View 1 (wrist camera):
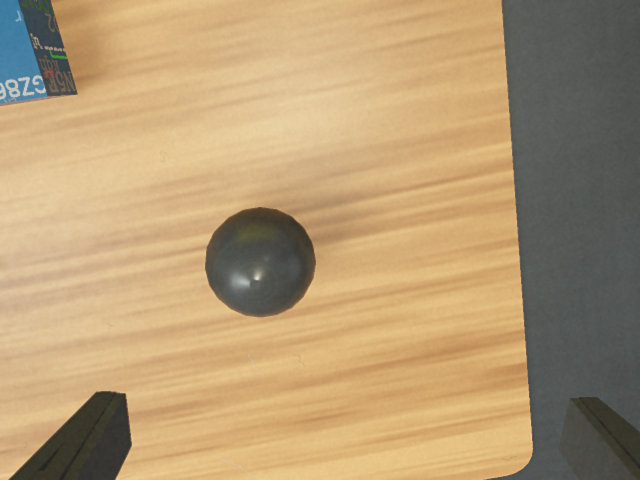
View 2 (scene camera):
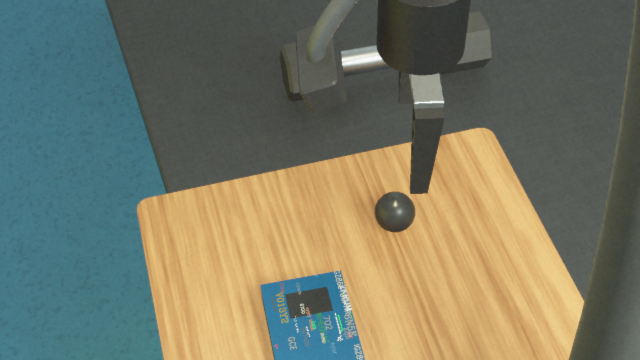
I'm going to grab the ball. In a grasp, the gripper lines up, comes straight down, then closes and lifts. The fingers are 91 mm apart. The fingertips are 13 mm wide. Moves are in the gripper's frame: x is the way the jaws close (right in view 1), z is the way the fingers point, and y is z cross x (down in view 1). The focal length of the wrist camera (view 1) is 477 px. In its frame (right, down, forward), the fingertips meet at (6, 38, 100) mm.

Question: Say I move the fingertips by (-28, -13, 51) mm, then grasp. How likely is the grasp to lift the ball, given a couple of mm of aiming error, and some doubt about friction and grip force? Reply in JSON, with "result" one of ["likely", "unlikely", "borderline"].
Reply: {"result": "borderline"}

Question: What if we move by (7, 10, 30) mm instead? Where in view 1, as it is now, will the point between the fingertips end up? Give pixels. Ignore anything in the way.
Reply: (365, 376)

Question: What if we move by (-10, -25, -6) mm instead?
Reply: (303, 327)

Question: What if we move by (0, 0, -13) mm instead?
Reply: (354, 467)

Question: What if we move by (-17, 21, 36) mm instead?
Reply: (279, 395)

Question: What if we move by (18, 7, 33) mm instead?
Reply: (401, 363)

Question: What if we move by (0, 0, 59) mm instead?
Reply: (334, 298)

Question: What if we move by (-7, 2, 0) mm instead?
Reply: (315, 430)
